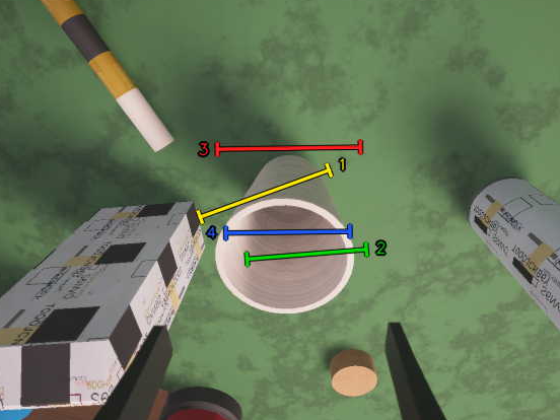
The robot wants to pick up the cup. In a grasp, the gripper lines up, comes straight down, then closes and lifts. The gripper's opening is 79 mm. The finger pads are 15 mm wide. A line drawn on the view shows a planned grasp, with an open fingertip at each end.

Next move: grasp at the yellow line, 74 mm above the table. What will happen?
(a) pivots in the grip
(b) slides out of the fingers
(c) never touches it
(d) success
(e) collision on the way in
b
